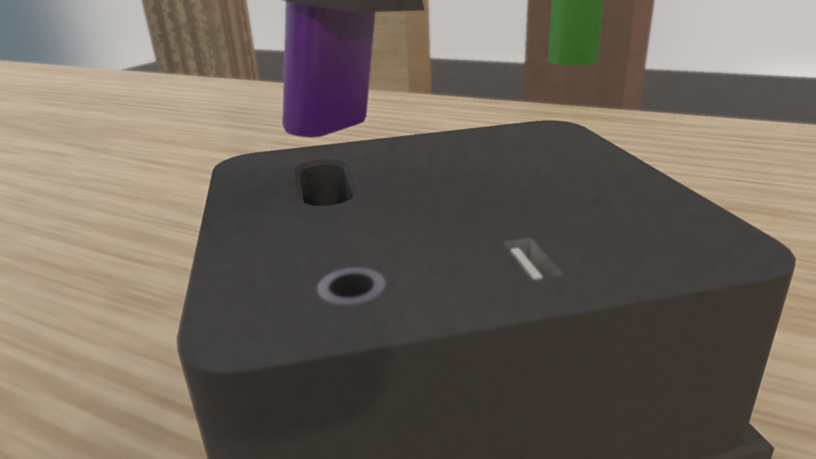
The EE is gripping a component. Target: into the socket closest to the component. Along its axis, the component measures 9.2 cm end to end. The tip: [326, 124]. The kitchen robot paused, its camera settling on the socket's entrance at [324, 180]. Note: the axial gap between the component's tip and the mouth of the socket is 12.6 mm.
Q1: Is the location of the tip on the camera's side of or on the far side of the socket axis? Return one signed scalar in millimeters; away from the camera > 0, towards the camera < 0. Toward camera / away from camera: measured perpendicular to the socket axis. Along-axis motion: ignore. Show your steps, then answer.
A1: Tip at [326, 124], socket at [324, 180]
Gap along the axis ≈ 12.6 mm
Pushed straight in, it lands at [333, 182]
Its miss has a component of 3.0 px towards the camera
Scale that way ≈ 1.74 px/mm
Offset = 3.0 / 1.74 = 1.7 mm
So: -1.7
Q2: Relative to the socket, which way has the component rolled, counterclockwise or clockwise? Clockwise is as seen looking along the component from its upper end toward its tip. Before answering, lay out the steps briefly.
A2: Across its tip, its midline runs from [310, 120] to [343, 129]
Matched to the socket, that would run from [306, 123] to [346, 126]
So it's rolled about 39° clockwise
So: Clockwise
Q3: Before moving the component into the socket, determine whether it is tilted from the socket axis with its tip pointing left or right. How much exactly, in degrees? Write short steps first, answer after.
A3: Tip at [326, 124]
20 mm back along its center line: [332, 21]
If it were straight, that would be at [315, 21]
The difference has a component of 17.6 px right
At about 5.36 px/mm, that's 17.6 / 5.36 = 3.3 mm
Its upper end leans asin(3.3 / 20) = 9° that way, so its tip points left
So: Left, 9 degrees
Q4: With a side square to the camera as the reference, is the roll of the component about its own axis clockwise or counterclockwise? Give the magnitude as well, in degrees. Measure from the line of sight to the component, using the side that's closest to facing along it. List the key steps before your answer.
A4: Across its tip, its midline runs from [310, 120] to [343, 129]
Square to the camera, that would run from [306, 123] to [346, 126]
So it's rolled about 33° clockwise
So: Clockwise, 33 degrees
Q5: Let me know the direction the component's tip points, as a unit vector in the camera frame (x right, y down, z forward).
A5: [-0.11, 0.90, 0.41]
